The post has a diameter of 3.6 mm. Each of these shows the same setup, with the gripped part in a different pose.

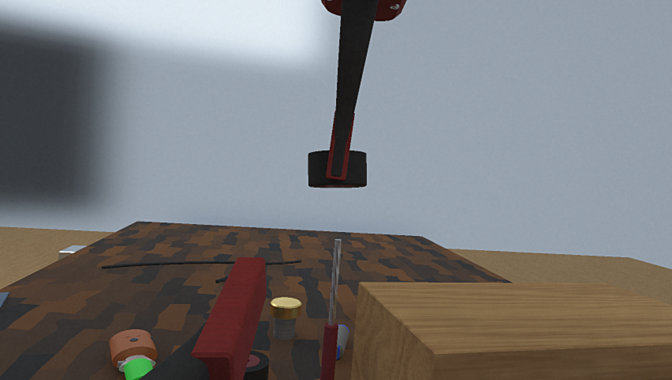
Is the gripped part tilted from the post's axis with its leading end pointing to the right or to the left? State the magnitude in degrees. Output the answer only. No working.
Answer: 5° right
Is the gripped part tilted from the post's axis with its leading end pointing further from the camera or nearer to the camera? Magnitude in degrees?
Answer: 7° nearer

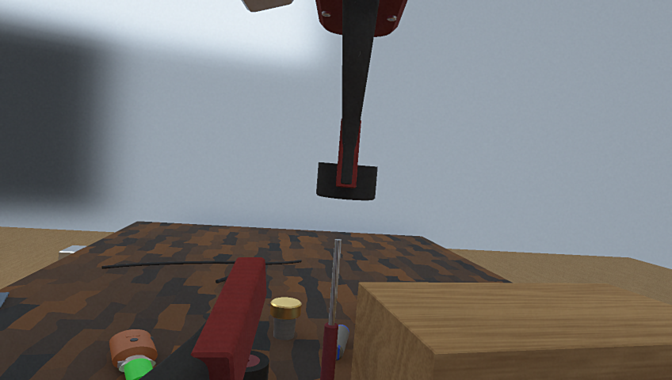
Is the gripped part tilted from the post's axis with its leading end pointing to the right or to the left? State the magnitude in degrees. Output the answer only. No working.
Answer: 0°
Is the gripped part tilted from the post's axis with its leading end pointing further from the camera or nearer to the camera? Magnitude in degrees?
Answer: 0°

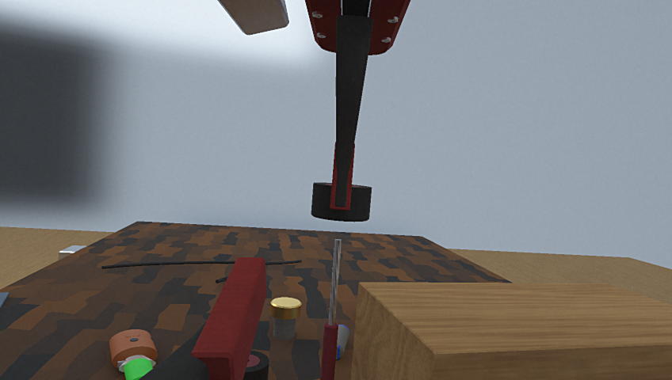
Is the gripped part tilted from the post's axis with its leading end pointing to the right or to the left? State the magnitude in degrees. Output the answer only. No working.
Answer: 0°
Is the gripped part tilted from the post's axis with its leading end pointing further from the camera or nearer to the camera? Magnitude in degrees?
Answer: 0°
